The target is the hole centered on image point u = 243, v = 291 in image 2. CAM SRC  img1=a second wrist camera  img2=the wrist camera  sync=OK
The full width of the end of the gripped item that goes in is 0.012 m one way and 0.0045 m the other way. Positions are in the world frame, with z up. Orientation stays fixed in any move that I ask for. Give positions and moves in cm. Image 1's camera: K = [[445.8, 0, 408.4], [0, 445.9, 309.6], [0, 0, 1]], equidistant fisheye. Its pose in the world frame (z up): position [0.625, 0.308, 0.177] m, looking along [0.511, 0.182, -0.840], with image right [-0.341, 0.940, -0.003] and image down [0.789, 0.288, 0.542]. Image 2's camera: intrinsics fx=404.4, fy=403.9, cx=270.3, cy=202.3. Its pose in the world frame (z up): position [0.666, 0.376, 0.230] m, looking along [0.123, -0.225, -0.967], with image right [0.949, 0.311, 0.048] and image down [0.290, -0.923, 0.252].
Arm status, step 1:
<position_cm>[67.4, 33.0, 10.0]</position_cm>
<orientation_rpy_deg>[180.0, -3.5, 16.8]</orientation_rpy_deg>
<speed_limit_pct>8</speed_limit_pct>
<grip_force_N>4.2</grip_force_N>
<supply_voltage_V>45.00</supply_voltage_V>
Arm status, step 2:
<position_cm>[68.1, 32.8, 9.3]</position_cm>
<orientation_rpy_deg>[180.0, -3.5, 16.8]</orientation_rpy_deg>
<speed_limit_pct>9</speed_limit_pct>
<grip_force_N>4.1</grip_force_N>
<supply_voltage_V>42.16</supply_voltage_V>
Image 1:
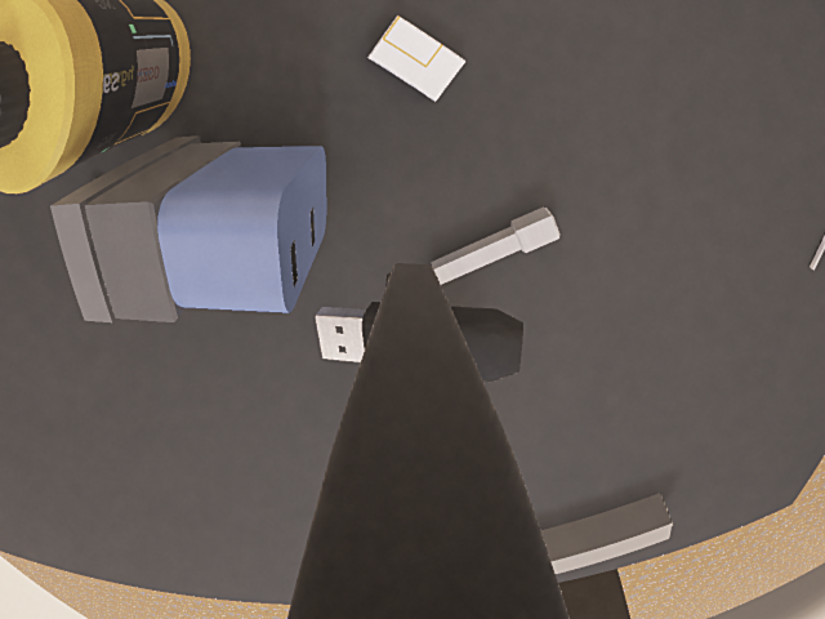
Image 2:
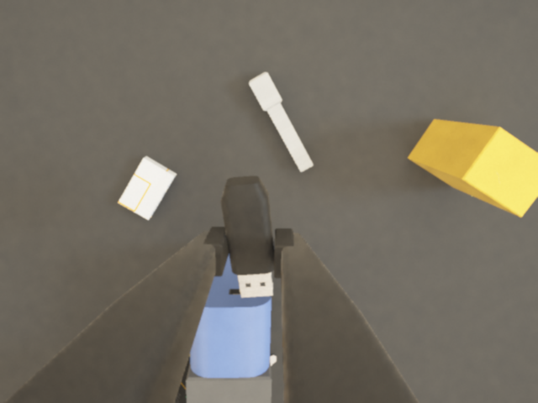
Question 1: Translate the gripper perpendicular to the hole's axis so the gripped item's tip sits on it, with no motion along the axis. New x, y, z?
[67.6, 32.6, 6.9]
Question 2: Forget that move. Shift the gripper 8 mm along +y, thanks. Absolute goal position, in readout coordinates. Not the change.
[68.1, 33.6, 9.3]
